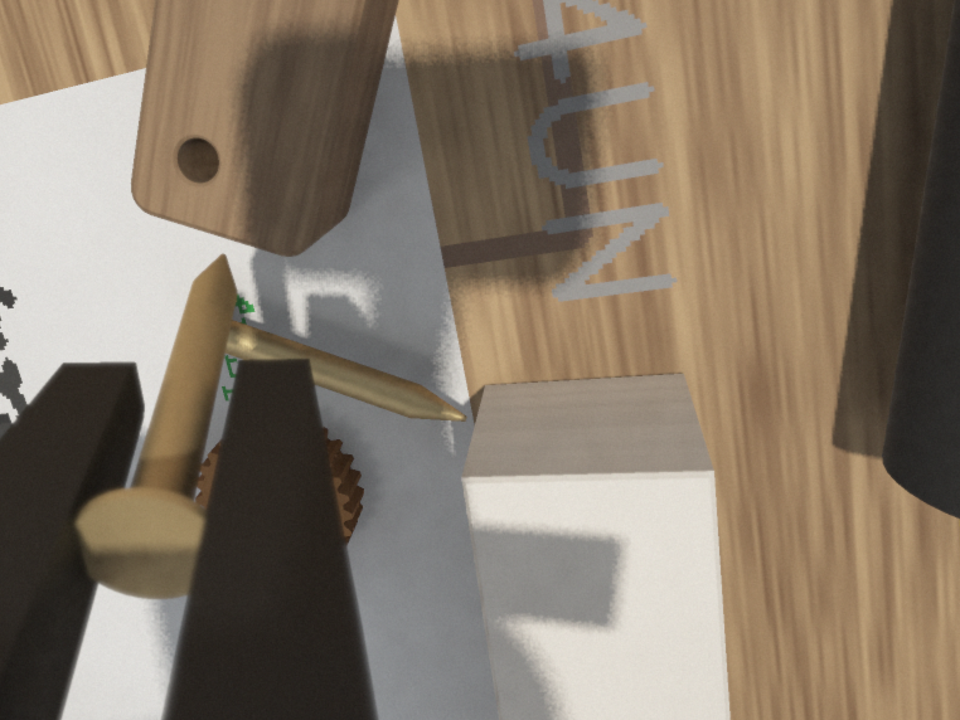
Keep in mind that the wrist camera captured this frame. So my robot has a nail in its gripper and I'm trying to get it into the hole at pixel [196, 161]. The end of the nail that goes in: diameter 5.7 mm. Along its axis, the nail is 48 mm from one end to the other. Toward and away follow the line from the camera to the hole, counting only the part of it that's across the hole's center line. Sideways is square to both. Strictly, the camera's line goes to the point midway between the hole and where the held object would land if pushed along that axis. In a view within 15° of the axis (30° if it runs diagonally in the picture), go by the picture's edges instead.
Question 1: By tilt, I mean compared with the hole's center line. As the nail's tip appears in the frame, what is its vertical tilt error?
Tip tilted up

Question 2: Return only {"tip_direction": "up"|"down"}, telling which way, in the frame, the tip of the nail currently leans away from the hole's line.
{"tip_direction": "up"}

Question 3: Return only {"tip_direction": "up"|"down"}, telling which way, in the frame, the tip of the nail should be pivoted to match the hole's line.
{"tip_direction": "down"}

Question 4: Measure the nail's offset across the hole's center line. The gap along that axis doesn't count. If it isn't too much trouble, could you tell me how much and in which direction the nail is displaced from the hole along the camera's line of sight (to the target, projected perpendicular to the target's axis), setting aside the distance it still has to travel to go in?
1.2 mm toward the camera

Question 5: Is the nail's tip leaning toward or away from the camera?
It's leaning away from the camera.

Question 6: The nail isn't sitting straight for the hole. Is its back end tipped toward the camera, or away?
Toward

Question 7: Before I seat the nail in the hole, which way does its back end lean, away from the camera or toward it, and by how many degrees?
Toward the camera, by 6.6 degrees.

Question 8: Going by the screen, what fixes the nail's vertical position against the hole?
Bring it higher

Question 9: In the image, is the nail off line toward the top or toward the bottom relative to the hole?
Toward the bottom

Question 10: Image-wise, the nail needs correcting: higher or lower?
Higher
